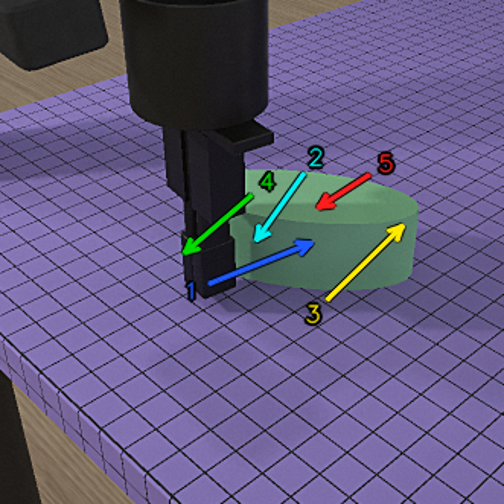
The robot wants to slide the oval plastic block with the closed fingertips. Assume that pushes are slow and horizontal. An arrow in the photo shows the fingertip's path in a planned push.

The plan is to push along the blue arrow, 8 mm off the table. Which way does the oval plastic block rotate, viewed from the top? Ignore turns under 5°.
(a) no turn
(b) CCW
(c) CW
c
